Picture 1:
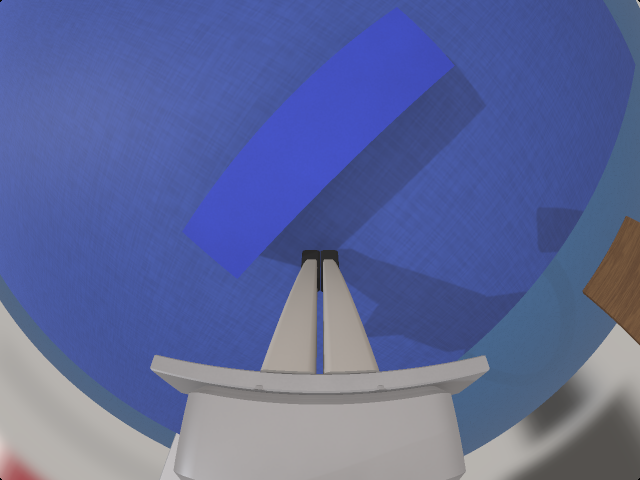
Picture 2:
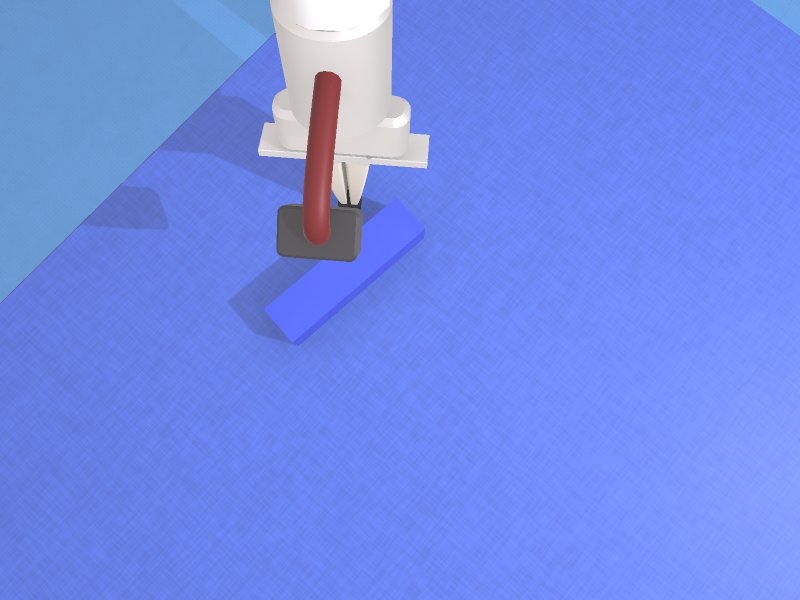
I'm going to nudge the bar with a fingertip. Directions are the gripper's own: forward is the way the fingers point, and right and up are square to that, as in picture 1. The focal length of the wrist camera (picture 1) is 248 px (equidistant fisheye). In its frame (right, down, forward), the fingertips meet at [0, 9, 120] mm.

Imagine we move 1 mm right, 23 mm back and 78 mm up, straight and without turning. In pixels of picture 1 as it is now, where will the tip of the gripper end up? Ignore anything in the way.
[325, 84]

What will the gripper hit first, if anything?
The bar

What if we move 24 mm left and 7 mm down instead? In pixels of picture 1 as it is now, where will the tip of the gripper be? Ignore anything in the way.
[273, 267]

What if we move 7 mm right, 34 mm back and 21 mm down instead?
[335, 340]
